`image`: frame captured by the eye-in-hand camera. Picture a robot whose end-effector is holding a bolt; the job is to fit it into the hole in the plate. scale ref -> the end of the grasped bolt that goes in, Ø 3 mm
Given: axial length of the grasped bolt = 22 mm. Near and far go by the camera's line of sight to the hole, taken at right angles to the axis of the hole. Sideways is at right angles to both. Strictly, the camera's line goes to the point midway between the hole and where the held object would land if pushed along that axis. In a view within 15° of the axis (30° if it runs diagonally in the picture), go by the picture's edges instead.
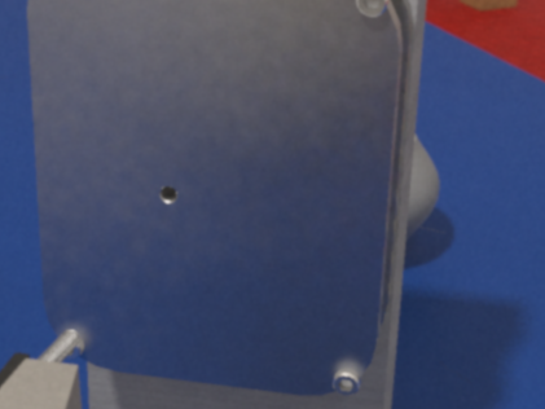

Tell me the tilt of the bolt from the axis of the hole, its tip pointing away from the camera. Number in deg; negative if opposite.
8
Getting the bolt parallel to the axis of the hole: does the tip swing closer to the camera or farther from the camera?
Closer
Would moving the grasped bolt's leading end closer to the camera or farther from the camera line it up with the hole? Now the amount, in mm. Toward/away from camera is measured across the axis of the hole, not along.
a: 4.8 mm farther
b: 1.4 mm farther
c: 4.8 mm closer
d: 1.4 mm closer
c
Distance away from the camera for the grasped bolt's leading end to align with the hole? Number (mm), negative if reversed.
-4.8
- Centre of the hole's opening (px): (168, 194)
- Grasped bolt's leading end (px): (71, 337)
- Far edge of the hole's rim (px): (163, 199)
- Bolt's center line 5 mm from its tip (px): (55, 354)
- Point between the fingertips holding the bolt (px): (5, 389)
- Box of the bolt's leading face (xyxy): [61, 329, 80, 346]
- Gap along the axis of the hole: 36.8 mm
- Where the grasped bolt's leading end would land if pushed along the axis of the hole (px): (168, 220)
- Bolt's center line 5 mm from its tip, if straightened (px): (53, 358)
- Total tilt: 9 degrees
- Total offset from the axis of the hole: 5.8 mm
